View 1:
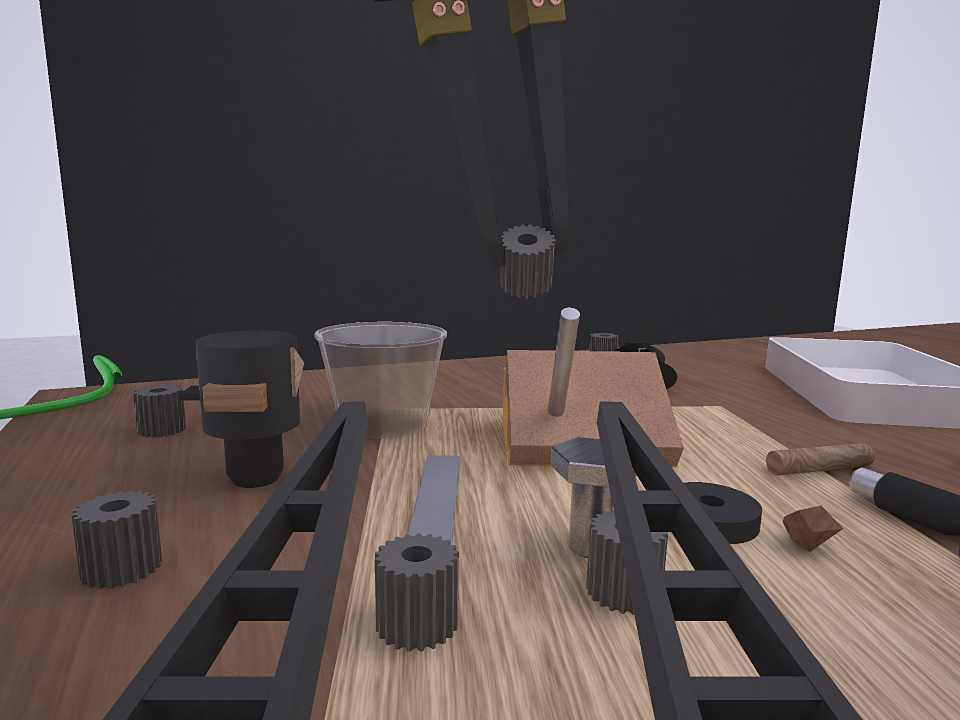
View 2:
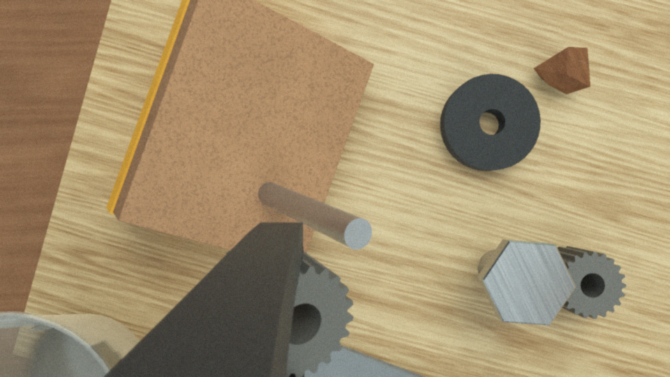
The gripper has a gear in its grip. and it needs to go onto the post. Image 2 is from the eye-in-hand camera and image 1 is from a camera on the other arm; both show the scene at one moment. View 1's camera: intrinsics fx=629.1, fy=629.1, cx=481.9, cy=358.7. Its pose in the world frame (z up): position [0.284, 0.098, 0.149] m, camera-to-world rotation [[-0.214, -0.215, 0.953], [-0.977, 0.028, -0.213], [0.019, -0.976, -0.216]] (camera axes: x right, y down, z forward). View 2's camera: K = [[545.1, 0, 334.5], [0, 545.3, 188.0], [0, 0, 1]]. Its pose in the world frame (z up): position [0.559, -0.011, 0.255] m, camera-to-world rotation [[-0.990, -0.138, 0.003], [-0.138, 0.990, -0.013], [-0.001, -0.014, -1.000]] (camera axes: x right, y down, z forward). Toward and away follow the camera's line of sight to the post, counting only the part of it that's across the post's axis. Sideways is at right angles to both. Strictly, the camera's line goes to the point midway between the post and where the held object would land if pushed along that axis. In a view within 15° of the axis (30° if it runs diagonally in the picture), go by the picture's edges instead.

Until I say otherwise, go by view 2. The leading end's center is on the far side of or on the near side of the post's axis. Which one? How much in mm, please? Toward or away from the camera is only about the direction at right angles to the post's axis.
near side, 18 mm

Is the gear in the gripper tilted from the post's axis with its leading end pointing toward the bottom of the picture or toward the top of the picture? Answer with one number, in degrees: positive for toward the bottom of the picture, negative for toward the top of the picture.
-2

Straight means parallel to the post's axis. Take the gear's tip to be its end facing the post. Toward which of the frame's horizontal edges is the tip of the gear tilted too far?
Toward the top edge

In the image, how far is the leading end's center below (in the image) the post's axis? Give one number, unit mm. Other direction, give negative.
24
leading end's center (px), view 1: [526, 282]
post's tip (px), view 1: [570, 313]
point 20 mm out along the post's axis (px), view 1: [575, 277]
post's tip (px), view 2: [358, 233]
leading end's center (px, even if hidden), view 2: [260, 283]
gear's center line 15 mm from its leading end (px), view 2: [284, 307]
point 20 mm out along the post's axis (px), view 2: [401, 253]
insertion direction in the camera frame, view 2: [-0.47, -0.16, 0.87]
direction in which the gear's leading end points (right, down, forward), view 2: [-0.47, -0.20, 0.86]
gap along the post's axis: 1 mm
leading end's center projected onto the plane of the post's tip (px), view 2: [259, 283]
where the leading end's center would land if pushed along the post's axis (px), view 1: [525, 283]
